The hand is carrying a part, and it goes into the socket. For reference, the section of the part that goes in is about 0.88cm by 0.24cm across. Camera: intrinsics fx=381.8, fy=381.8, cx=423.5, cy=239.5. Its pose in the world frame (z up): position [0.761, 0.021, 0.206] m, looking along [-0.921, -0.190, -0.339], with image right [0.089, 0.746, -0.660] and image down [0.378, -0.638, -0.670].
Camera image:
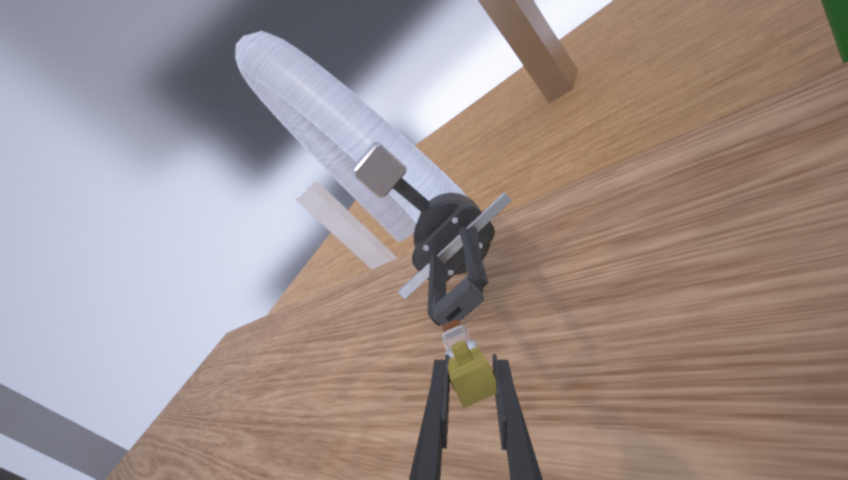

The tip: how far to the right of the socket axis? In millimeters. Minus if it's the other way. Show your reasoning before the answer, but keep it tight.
Tip at (450, 323), socket at (453, 314)
Gap along the axis ≈ 8.8 mm
Pushed straight in, it lands at (449, 316)
Its miss has a component of 4.2 px to the left
Scale that way ≈ 1.94 px/mm
Offset = 4.2 / 1.94 = 2.2 mm
Answer: -2.2
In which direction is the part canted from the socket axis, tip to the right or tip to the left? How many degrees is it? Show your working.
Tip at (450, 323)
50 mm back along its center line: (468, 368)
If it were straight, that would be at (452, 384)
The difference has a component of 17.1 px to the right
At about 2.73 px/mm, that's 17.1 / 2.73 = 6.3 mm
Its back end leans asin(6.3 / 50) = 7° that way, so its tip points to the left
Answer: 7 degrees left
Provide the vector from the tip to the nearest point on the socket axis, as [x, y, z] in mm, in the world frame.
[0.1, 2.4, -0.5]
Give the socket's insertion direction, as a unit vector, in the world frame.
[-0.98, 0.00, -0.21]
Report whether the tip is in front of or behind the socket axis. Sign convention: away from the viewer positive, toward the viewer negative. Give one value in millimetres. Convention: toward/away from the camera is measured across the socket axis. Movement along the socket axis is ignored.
+1.1
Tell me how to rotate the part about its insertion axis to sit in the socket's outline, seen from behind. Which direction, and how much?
Counterclockwise, 21 degrees
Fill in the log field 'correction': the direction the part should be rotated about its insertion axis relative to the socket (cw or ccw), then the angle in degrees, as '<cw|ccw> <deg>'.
ccw 21
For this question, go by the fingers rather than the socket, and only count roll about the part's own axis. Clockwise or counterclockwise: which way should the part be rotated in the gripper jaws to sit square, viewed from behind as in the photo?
Clockwise
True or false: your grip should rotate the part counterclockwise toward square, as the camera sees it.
False
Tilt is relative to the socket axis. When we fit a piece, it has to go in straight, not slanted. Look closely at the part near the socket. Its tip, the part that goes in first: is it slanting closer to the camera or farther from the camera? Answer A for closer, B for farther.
B
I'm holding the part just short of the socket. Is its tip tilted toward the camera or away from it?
Away from the camera.
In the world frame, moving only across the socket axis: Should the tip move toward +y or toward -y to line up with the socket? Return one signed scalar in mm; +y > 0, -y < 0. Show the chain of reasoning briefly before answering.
Move to the right ≈ 2.2 mm, along [0.13, 0.79, -0.60]
Move away from the viewer ≈ -1.1 mm, along [0.16, -0.62, -0.77]
y: 2.2 × 0.79 + -1.1 × -0.62 = 2.4 mm
Answer: +2.4
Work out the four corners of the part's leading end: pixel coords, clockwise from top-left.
(444, 324), (454, 320), (456, 322), (445, 327)
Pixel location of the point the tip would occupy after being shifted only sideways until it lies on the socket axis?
(454, 321)
